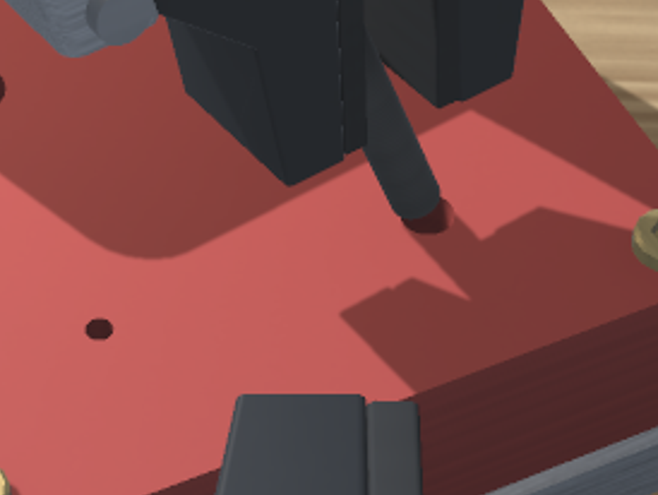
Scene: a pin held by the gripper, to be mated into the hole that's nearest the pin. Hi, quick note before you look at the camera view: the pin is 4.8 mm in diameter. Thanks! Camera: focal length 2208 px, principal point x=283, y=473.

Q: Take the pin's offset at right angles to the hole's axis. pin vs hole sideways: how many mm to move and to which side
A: 1.2 mm, right

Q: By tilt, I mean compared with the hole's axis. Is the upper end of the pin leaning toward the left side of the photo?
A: Yes

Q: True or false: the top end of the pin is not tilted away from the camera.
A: True
